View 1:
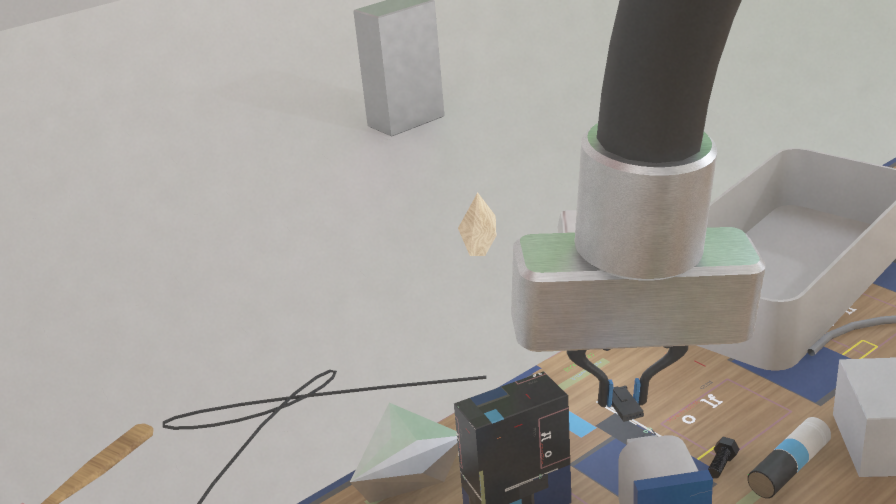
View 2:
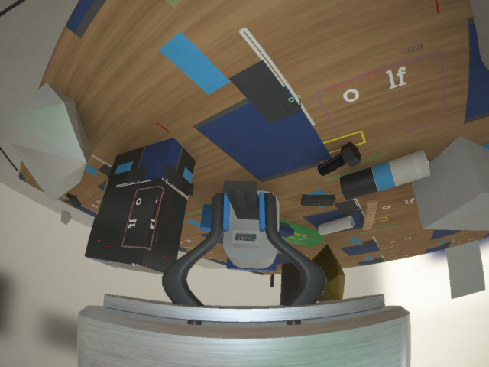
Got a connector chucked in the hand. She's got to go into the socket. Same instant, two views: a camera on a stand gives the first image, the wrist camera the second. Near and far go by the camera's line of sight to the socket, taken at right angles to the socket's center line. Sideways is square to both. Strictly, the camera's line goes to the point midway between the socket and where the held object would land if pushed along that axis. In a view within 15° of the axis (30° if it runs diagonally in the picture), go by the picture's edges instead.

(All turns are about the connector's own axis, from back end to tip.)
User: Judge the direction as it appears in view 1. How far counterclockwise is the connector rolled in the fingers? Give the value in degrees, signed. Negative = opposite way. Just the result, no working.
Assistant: 8
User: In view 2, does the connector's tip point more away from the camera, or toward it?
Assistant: Away
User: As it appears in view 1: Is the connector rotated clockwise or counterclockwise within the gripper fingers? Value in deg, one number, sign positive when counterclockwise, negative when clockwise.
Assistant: 8
